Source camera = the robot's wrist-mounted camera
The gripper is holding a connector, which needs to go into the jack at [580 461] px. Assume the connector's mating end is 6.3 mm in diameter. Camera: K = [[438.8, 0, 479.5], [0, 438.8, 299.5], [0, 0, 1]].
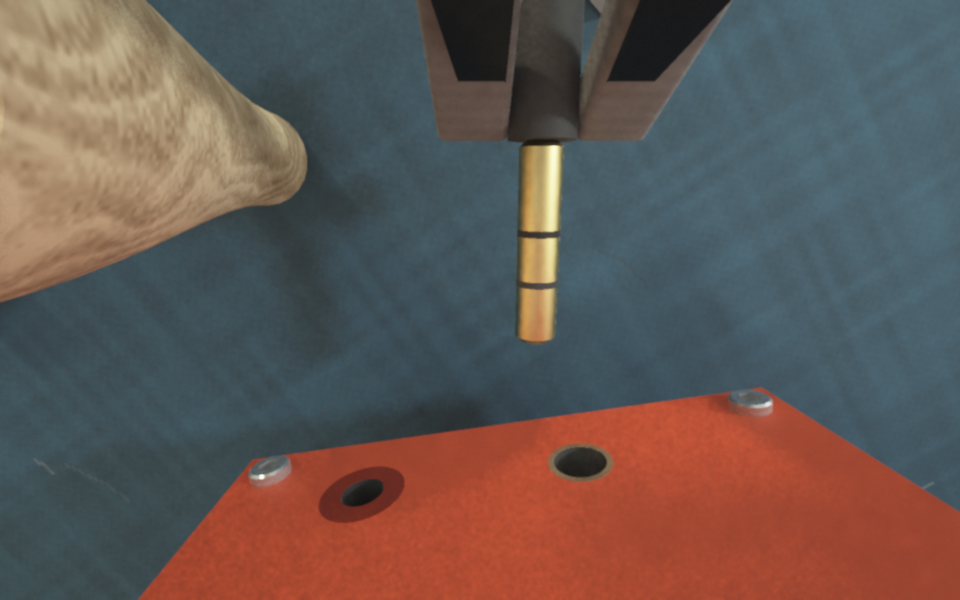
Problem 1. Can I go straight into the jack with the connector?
No. Tilt the connector's rear end 8° to the left, pivoting on its leading end. Move the connector 4.7 mm to the right and 12.8 mm nearer to the camera. Then slide it straight in.
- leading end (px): (534, 339)
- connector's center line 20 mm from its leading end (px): (539, 212)
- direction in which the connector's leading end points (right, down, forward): [0.00, 0.96, 0.27]
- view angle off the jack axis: 56°
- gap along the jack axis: 13.6 mm
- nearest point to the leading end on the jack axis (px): (571, 368)
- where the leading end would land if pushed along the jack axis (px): (543, 417)
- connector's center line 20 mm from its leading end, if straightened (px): (520, 213)
